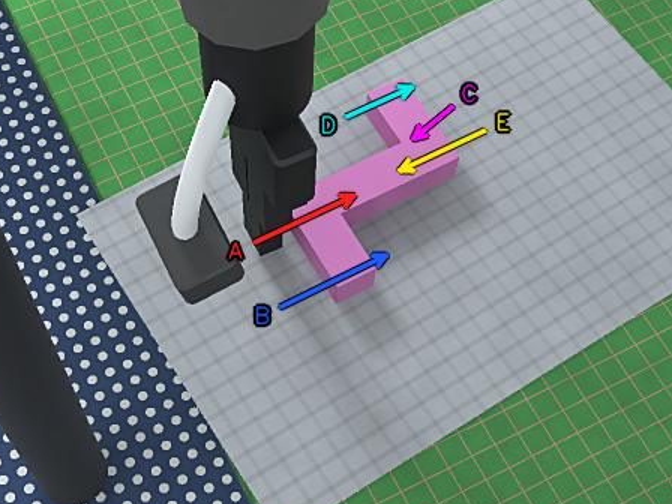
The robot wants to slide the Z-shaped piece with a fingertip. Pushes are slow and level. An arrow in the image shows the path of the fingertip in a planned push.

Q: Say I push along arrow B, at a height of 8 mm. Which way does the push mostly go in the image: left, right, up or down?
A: right

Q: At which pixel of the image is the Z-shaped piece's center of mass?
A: (370, 187)

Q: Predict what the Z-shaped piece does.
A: It slides, and turns counterclockwise by about 20° (seen from above).
